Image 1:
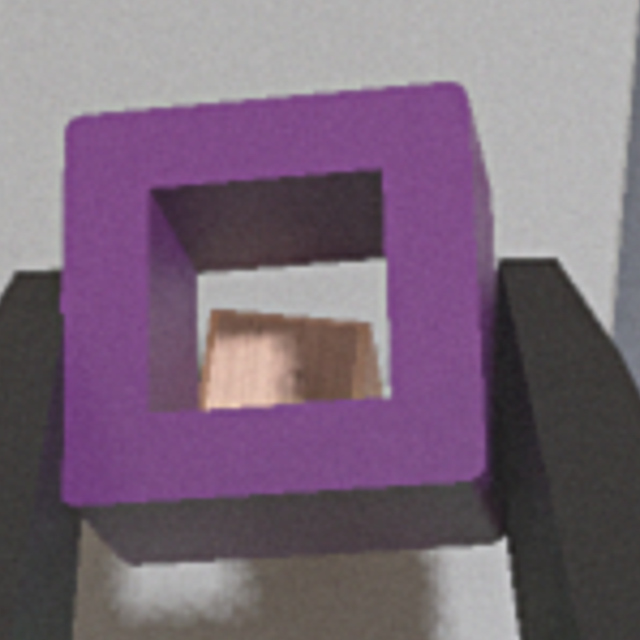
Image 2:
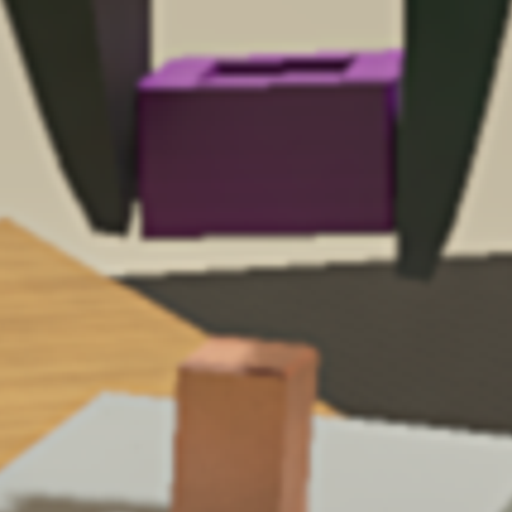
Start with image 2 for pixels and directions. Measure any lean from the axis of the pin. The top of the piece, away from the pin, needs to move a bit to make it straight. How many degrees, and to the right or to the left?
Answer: 5° to the right
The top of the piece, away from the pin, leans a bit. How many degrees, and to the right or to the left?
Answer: 5° to the left
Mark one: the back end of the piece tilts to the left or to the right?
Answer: left
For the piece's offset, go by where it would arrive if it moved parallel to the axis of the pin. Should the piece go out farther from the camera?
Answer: Yes
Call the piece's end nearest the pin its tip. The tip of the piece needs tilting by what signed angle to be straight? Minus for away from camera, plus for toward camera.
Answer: -3°
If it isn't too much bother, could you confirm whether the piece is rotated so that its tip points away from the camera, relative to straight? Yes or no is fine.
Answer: No
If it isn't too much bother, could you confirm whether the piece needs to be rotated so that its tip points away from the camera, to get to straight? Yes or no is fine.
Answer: Yes
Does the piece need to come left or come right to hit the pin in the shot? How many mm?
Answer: Left, 2.9 mm
